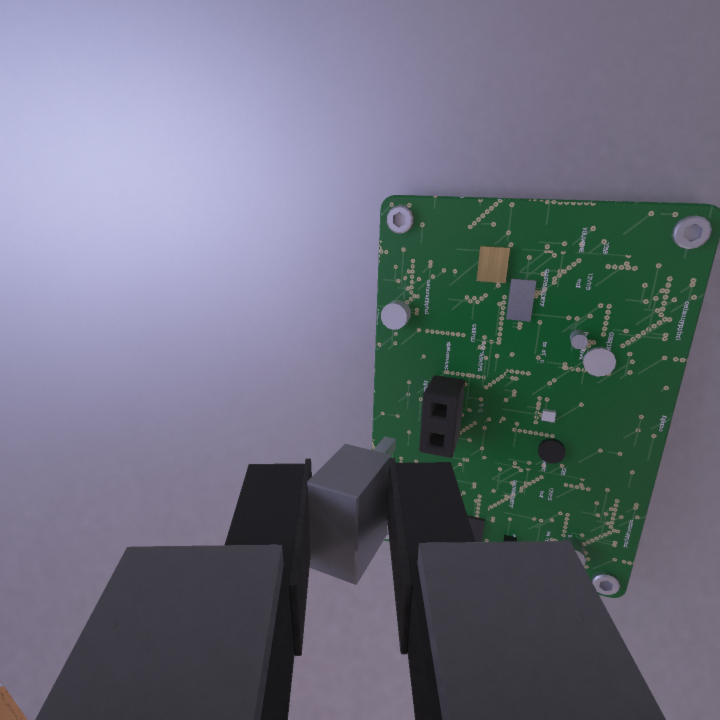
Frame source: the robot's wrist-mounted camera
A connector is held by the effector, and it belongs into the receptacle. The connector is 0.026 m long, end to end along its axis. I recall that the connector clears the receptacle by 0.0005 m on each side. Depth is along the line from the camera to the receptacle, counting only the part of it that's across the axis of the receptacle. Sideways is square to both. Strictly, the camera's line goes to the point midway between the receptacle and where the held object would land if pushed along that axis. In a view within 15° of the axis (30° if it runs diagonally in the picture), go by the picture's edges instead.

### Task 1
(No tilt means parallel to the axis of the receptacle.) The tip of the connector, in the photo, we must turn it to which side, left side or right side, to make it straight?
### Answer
left
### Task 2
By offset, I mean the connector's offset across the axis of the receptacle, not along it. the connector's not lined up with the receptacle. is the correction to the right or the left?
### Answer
to the right
